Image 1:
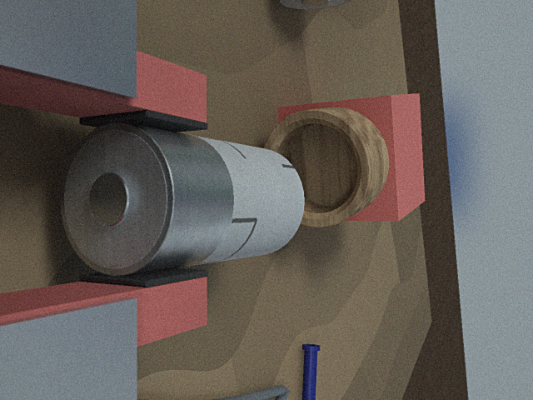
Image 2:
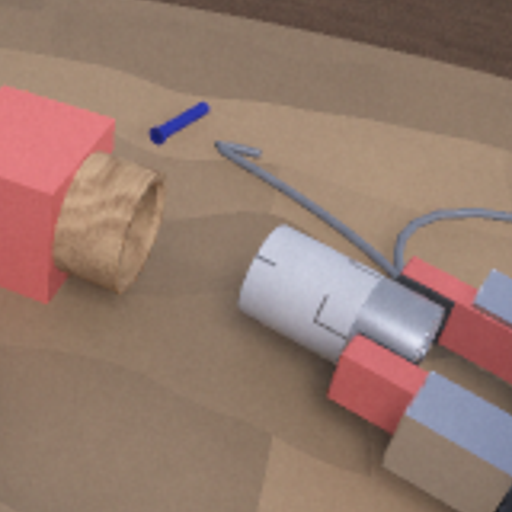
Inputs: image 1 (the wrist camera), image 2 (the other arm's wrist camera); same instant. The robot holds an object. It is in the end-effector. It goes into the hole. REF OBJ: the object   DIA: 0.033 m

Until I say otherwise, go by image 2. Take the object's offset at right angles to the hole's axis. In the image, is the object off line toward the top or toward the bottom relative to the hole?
Toward the top
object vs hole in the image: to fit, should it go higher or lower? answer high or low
low
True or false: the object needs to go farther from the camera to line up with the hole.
False
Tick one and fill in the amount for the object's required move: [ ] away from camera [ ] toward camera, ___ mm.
Toward camera, 3.2 mm
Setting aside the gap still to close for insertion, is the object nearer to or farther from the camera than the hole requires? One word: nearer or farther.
farther
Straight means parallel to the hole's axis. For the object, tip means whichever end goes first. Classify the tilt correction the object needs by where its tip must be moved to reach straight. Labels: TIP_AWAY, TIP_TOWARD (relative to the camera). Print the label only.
TIP_TOWARD
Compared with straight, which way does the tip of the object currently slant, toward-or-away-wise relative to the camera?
Away from the camera
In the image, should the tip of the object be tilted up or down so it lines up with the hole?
down
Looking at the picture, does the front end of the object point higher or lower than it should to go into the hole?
higher
